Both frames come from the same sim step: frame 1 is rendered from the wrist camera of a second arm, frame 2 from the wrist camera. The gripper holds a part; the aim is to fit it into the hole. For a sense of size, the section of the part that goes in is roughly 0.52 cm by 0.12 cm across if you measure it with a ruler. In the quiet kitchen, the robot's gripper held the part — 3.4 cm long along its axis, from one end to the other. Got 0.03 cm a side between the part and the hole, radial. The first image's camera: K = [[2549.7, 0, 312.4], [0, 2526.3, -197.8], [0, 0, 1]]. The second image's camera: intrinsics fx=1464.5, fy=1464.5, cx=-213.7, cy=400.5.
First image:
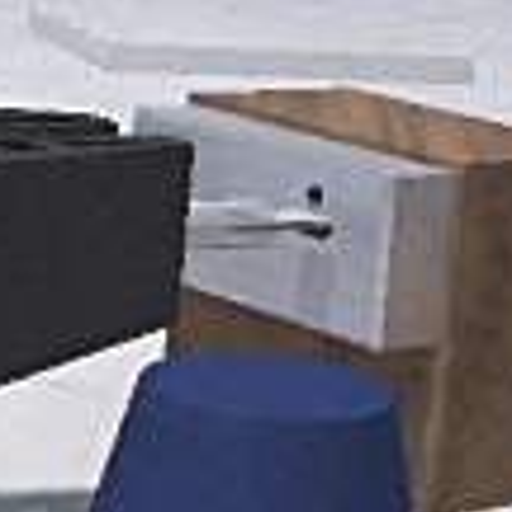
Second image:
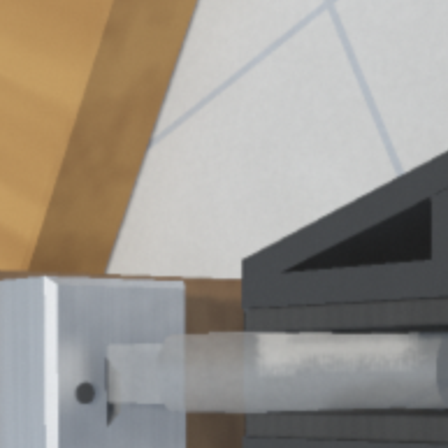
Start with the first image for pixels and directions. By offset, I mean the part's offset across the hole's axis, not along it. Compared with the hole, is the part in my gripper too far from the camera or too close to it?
It's too close to the camera.

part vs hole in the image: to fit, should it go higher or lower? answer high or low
low

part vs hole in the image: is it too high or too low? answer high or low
high

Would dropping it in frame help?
Yes
